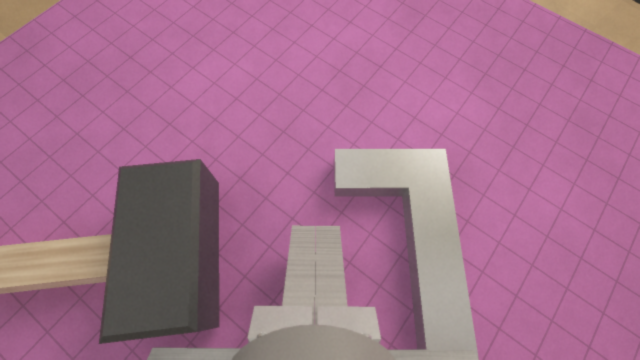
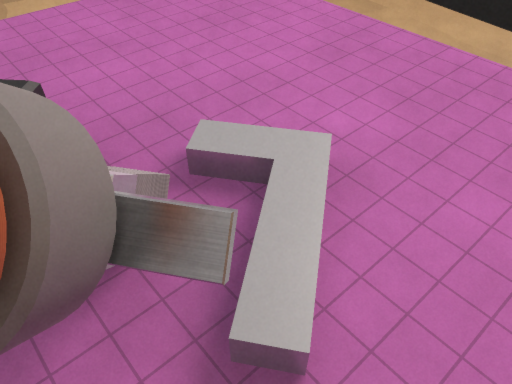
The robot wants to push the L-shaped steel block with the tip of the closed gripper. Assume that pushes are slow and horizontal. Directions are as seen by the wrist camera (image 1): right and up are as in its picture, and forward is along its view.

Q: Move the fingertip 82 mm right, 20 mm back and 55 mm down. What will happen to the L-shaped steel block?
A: It slides, and turns counterclockwise by about 25° (seen from above).

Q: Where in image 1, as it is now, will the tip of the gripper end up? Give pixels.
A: [475, 356]

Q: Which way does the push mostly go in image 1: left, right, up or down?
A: right

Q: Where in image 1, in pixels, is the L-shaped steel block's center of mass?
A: [414, 224]
